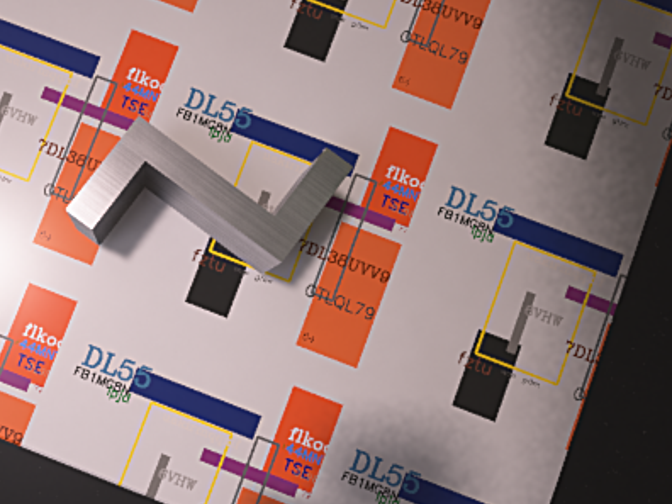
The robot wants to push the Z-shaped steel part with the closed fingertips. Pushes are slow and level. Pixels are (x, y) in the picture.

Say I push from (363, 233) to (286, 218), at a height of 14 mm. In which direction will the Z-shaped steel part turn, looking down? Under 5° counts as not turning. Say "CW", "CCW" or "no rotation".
no rotation
